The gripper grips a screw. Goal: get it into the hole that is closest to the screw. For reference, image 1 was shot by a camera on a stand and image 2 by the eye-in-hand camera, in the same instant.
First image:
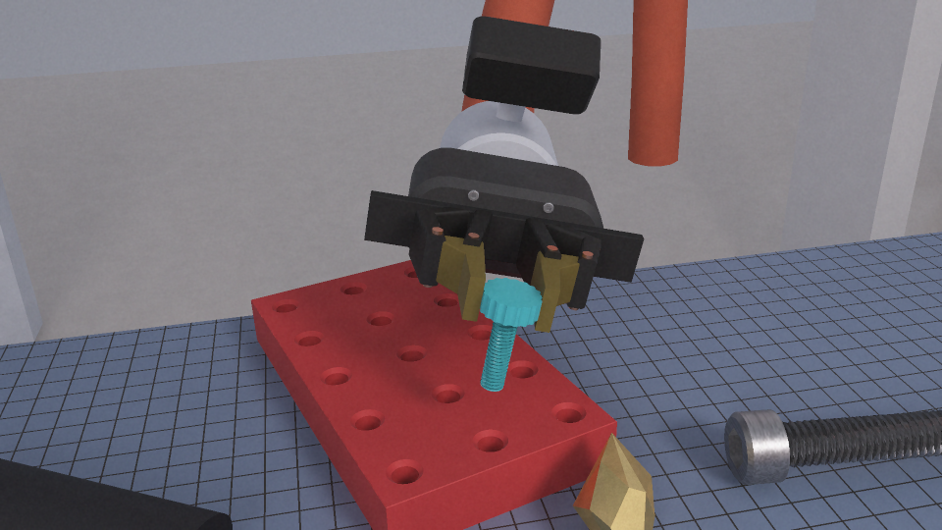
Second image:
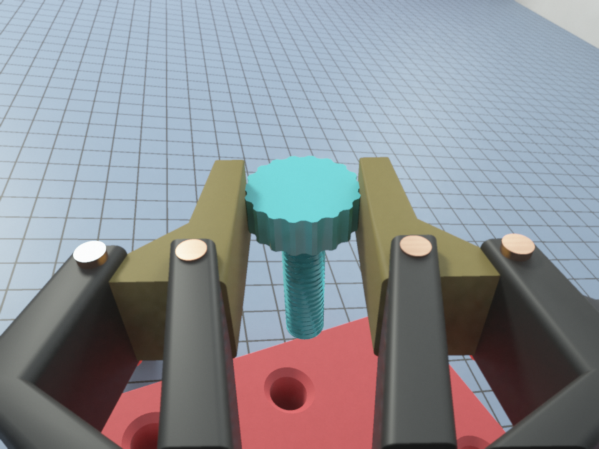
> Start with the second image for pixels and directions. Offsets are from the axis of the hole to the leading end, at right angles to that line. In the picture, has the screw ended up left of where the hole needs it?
Yes
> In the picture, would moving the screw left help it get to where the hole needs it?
No
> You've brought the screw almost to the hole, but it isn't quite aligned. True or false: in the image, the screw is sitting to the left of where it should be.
True
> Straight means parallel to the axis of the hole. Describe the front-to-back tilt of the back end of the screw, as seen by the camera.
Leaning toward the camera
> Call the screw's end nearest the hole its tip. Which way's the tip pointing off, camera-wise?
Away from the camera.
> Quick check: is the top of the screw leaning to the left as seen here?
Yes.
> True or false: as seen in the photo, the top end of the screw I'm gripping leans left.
True
